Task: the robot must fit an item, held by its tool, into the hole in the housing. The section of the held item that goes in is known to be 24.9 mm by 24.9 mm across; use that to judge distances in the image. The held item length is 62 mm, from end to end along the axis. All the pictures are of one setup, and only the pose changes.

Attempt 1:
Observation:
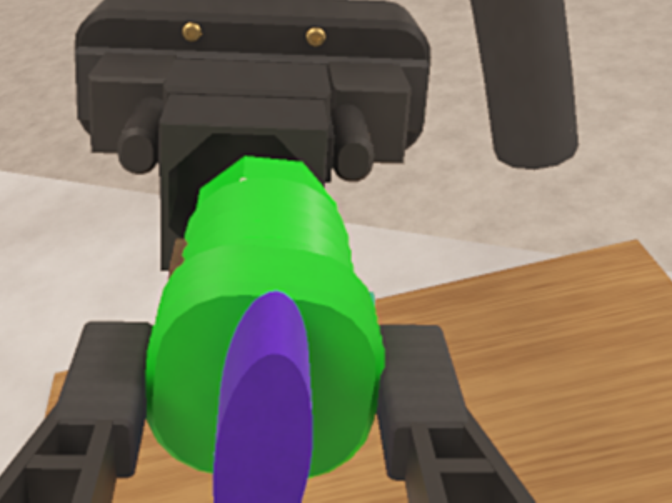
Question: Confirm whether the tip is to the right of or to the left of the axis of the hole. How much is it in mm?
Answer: Right, 4.8 mm
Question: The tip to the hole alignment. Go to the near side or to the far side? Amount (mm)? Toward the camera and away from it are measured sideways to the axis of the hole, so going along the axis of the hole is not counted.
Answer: Far side, 1.5 mm
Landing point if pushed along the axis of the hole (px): (266, 197)
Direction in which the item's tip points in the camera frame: [-0.01, -0.34, 0.94]

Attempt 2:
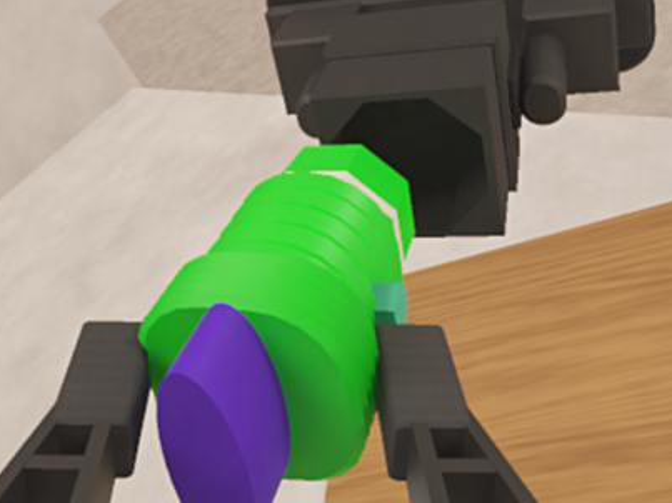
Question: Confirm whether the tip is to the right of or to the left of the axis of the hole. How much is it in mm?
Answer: Left, 8.8 mm
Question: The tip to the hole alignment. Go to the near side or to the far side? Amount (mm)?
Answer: Near side, 4.8 mm
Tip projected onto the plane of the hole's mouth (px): (356, 173)
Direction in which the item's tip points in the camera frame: [0.33, -0.42, 0.84]

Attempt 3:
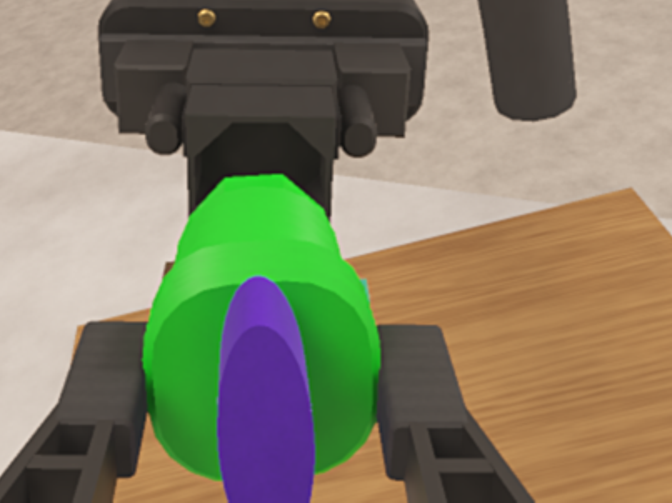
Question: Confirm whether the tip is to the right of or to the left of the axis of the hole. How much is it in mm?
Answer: Left, 0.2 mm
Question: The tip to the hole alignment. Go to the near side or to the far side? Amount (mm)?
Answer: Far side, 3.5 mm
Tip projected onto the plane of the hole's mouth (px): (259, 168)
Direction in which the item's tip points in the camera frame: [-0.04, -0.24, 0.97]
